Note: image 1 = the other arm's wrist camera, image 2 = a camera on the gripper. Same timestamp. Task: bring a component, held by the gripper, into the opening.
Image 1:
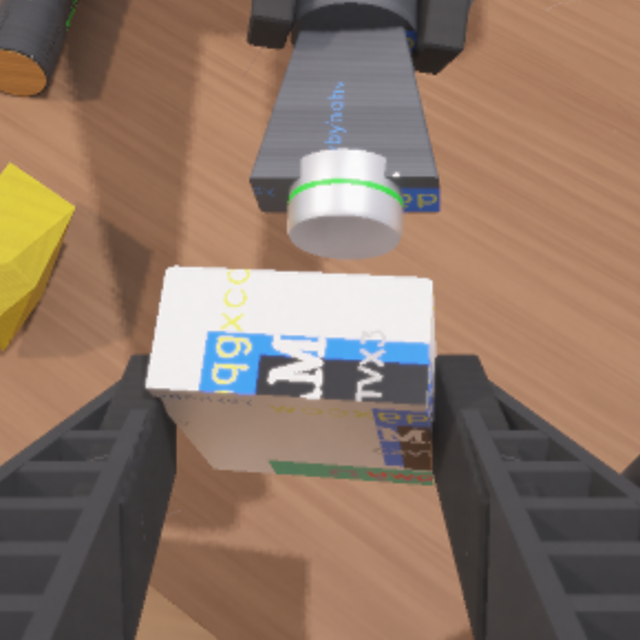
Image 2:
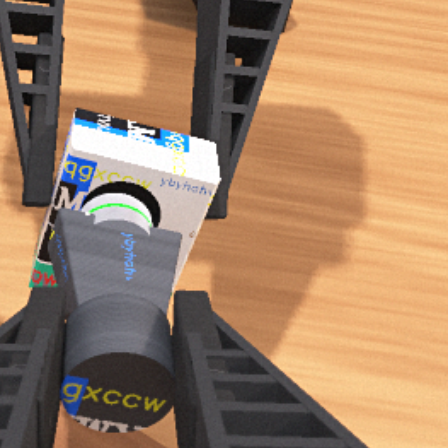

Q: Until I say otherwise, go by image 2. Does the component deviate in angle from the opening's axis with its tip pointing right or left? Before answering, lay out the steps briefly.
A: Tip at (114, 222)
30 mm back along its center line: (117, 324)
If it were straight, that would be at (110, 324)
The difference has a component of 6.7 px right
At about 5.58 px/mm, that's 6.7 / 5.58 = 1.2 mm
Its tail end leans asin(1.2 / 30) = 2° that way, so its tip points left
=> left
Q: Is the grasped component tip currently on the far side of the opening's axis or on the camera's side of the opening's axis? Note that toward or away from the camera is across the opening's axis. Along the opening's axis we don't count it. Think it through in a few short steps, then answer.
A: Image 2: tip at (114, 222), opening at (120, 214)
Image 1: tip at (344, 238), opening at (323, 312)
Let g be the gap along the axis, d the offset away from image 2's camera, and s the offset to the right in image 2
s ≈ -1.4 mm
In image 2 it looks 1.6 mm out along the axis: 0.6 g + 0.8 d = 1.6
In image 1 it looks 10.2 mm out along the axis: 0.94 g - 0.34 d + 0.04 s = 10.2
Solving: g = 9.2 mm, d = -4.9 mm
=> camera's side
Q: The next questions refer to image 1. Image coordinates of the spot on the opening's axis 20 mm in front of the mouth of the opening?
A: (335, 181)
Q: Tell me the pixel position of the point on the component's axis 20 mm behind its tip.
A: (350, 111)
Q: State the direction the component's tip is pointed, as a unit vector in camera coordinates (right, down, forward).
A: [-0.06, 0.88, -0.48]
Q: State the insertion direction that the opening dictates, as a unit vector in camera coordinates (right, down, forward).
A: [-0.10, 0.87, -0.48]
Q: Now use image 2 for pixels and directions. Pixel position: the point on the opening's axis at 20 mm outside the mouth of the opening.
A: (119, 274)
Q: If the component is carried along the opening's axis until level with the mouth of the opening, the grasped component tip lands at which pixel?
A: (115, 196)
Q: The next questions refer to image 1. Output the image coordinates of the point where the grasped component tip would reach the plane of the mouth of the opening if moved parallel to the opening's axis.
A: (338, 301)
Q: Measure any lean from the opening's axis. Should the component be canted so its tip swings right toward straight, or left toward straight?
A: Left
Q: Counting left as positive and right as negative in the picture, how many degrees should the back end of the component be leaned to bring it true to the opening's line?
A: -2°
